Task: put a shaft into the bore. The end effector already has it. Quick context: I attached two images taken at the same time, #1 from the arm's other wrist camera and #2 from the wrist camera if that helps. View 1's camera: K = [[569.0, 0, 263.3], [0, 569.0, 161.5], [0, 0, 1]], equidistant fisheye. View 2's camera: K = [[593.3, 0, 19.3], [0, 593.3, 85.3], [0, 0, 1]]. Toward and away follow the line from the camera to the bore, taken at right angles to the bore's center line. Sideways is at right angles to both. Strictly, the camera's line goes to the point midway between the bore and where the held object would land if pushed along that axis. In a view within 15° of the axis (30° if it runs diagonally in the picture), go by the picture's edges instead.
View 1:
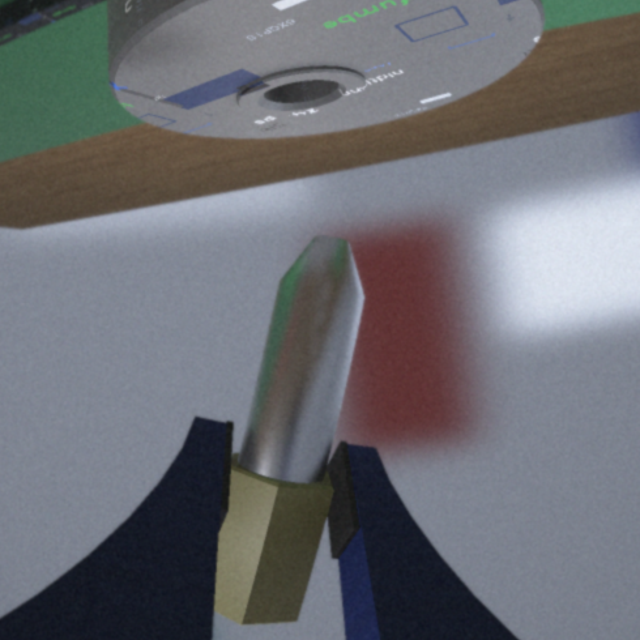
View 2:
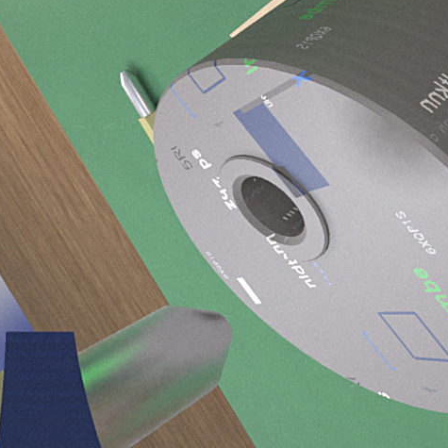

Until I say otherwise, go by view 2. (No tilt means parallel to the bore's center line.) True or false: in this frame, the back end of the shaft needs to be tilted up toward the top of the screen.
False

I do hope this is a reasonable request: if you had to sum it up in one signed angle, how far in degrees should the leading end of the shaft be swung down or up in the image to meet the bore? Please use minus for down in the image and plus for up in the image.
+9°

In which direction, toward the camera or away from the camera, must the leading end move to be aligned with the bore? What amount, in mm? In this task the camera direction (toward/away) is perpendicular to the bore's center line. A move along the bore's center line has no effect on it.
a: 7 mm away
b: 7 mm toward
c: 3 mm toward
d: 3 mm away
a

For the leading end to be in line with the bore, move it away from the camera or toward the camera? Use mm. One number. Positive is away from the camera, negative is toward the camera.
7

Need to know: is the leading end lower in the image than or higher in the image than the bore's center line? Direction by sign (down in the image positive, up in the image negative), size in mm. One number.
9

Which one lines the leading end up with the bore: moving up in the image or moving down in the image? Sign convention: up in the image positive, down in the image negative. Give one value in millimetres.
9

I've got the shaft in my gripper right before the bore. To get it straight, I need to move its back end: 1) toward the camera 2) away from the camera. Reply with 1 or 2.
2
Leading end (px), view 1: (332, 239)
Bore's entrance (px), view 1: (302, 96)
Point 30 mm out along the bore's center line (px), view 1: (324, 251)
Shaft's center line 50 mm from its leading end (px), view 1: (265, 531)
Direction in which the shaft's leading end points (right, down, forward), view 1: [0.22, -0.94, 0.28]
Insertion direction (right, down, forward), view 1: [-0.12, -0.97, 0.22]
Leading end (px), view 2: (218, 327)
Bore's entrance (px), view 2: (267, 210)
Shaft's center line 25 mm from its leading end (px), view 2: (110, 393)
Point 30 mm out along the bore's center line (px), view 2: (167, 301)
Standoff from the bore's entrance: 29 mm
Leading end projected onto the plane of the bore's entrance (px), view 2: (318, 230)
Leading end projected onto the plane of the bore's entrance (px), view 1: (307, 75)

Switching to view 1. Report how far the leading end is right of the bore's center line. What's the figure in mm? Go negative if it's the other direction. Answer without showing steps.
2

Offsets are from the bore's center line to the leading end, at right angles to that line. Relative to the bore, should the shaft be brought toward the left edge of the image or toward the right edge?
It should be brought toward the left edge.
